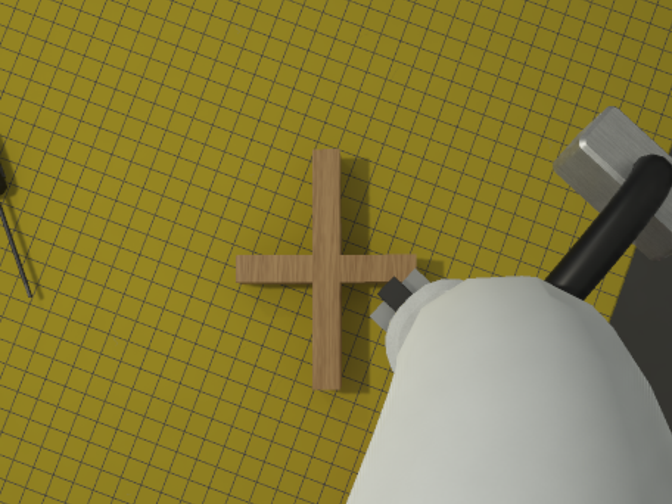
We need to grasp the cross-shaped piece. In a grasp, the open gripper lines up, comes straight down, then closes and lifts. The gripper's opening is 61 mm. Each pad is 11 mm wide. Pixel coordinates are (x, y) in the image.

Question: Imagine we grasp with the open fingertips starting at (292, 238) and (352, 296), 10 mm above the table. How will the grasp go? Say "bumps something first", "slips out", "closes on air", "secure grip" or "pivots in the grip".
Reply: secure grip
